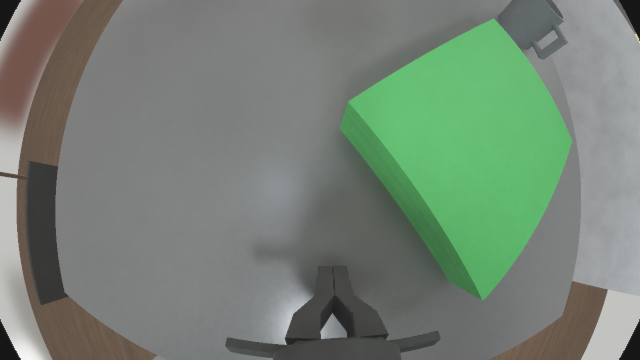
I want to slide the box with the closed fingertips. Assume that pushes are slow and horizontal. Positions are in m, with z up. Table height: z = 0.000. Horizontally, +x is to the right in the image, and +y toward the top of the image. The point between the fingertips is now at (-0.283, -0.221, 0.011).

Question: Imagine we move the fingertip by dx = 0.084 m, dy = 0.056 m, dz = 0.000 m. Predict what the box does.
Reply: It slides along with almost no turn.

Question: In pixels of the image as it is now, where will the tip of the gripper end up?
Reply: (445, 191)

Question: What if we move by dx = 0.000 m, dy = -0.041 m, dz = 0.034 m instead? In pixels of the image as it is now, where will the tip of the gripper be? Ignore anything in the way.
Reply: (334, 356)

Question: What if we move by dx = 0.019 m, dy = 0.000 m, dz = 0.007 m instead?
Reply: (362, 280)

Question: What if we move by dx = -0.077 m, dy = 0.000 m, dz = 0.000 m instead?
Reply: (221, 271)
